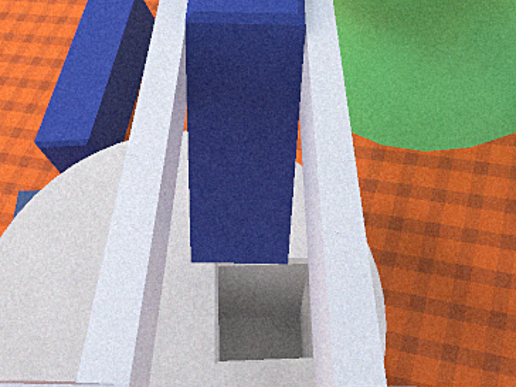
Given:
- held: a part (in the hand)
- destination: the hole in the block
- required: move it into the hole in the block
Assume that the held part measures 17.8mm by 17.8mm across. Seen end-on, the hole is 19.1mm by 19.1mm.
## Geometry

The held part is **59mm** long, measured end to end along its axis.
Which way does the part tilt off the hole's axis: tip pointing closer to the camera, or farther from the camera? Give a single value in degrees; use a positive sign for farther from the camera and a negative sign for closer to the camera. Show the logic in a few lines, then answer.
If it were straight, the part would be seen about 29° from end-on
It's seen about 37° from end-on
Its tail end leans 37 - 29 = 8° farther from the camera, so its tip points closer to the camera
Answer: -8
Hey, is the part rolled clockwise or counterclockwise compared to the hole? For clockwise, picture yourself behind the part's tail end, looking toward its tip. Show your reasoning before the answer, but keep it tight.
Across its tip, its midline runs from [200, 225] to [280, 227]
Matched to the hole, that would run from [200, 227] to [280, 225]
So it's rolled about 3° clockwise
Answer: Clockwise
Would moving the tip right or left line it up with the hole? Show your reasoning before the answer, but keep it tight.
Tip at [240, 226], hole at [265, 308]
Gap along the axis ≈ 19.3 mm
Pushed straight in, it lands at [238, 274]
Its miss has a component of 30.5 px left
Scale that way ≈ 4.87 px/mm
Offset = 30.5 / 4.87 = 6.3 mm
Answer: Right
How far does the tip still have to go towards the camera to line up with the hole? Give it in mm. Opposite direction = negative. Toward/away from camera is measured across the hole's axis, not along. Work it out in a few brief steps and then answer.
Tip at [240, 226], hole at [265, 308]
Gap along the axis ≈ 19.3 mm
Pushed straight in, it lands at [238, 274]
Its miss has a component of 31.1 px farther from the camera
Scale that way ≈ 4.81 px/mm
Offset = 31.1 / 4.81 = 6.5 mm
Answer: 6.5
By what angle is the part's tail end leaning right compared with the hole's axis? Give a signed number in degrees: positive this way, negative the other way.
-1
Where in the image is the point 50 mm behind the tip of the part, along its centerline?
[245, 25]
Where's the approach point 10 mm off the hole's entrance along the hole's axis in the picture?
[268, 284]
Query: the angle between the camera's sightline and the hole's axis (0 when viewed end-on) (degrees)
25 degrees
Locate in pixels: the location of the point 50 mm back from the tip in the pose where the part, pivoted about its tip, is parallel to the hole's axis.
[250, 57]
